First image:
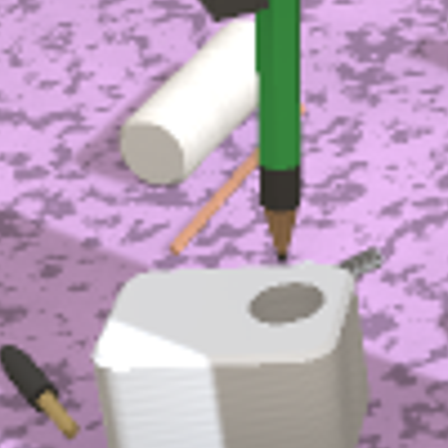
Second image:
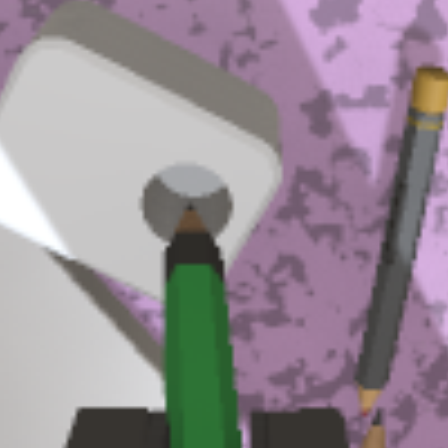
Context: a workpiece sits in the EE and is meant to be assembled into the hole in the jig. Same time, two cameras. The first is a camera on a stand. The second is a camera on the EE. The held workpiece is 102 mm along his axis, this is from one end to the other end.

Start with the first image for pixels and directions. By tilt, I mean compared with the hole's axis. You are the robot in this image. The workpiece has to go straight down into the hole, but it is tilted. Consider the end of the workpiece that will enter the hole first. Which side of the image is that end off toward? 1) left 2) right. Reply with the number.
1
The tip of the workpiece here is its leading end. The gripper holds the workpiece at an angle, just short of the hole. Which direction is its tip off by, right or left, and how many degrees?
Left, 6 degrees
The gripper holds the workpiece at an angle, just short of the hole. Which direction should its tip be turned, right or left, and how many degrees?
Right, 6 degrees
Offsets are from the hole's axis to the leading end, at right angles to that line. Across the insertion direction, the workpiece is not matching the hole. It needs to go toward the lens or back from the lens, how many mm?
Toward the lens, 4 mm.
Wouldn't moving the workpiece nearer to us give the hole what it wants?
Yes
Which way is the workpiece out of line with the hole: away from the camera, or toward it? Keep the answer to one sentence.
It is out of line away from the camera.
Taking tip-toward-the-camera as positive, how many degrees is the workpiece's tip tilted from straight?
-3 degrees
